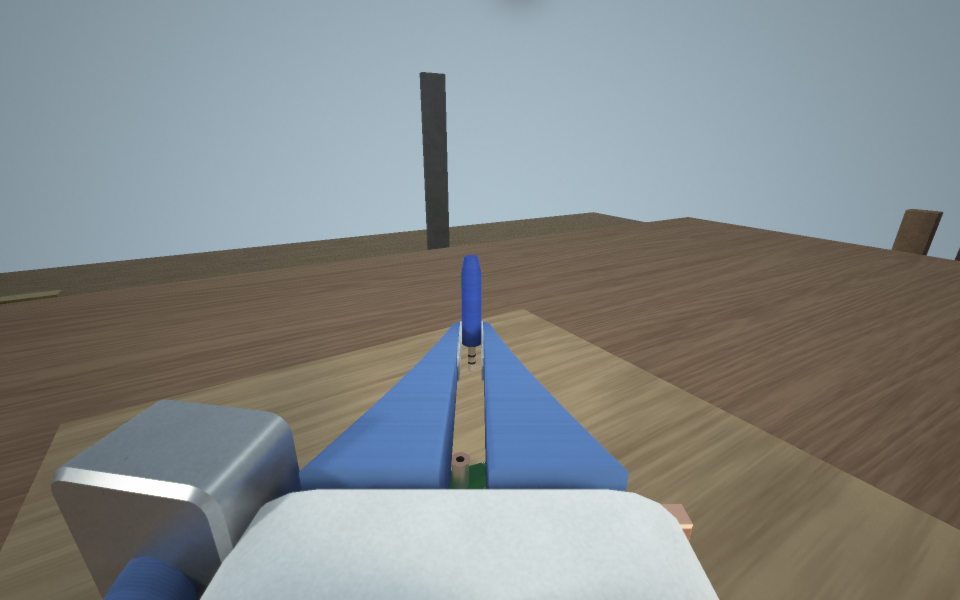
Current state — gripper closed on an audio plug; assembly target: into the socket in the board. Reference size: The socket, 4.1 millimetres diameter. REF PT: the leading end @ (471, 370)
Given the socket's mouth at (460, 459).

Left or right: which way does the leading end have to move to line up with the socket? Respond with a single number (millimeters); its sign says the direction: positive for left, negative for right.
5.9
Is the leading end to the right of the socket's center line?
Yes
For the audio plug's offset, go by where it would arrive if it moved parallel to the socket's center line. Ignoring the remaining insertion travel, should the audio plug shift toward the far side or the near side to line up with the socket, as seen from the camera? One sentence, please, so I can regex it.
It should shift toward the near side.
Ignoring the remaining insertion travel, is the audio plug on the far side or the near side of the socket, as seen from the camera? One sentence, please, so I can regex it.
It is on the far side.
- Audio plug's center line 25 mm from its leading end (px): (471, 319)
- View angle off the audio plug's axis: 60°
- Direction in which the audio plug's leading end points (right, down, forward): [0.00, 0.93, 0.36]
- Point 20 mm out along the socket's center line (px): (459, 424)
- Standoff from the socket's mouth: 44.4 mm
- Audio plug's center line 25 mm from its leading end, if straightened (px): (471, 319)
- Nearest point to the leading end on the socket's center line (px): (458, 378)
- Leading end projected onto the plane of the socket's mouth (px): (472, 450)
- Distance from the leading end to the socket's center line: 8.5 mm
